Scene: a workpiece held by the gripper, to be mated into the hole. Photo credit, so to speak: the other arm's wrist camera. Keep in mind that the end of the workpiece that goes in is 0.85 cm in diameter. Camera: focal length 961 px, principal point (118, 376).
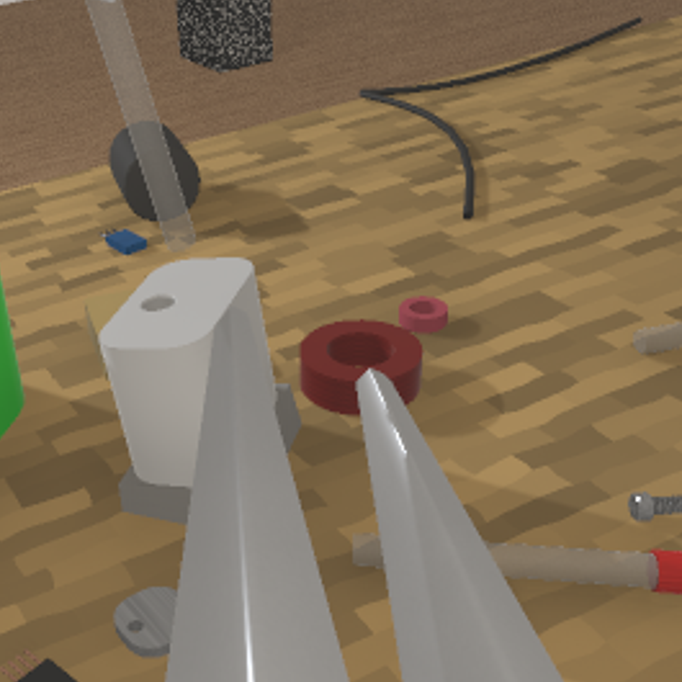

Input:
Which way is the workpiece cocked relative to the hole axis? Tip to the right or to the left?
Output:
right
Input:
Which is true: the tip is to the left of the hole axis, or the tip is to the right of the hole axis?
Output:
right
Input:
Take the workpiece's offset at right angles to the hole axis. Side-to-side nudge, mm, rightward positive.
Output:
-10.3 mm
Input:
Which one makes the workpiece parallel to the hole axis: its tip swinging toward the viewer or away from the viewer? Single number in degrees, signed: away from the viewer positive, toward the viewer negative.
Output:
-2
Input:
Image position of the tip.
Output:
(182, 244)
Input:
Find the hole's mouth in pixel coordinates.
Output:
(158, 302)
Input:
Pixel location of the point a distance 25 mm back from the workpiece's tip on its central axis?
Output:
(156, 163)
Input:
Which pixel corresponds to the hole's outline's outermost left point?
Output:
(142, 306)
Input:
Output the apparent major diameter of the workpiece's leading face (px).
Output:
27
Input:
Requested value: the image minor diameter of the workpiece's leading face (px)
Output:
11
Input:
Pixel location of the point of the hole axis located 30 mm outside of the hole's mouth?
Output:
(135, 205)
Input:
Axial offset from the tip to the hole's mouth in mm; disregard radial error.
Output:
15.5 mm
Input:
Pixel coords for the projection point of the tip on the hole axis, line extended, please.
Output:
(147, 253)
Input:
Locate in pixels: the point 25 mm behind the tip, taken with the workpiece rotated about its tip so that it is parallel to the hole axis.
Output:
(164, 160)
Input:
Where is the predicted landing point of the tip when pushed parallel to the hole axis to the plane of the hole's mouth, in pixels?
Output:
(193, 294)
